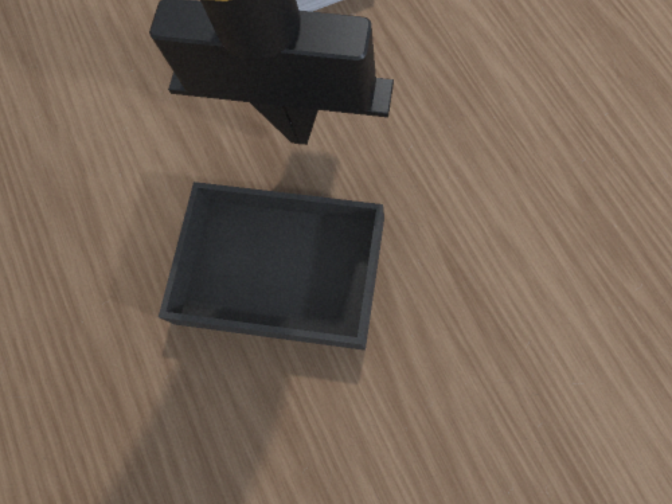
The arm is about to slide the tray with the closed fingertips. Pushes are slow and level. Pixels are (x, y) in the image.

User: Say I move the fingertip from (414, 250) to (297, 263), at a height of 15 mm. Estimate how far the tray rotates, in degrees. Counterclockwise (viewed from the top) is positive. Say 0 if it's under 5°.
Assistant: 0
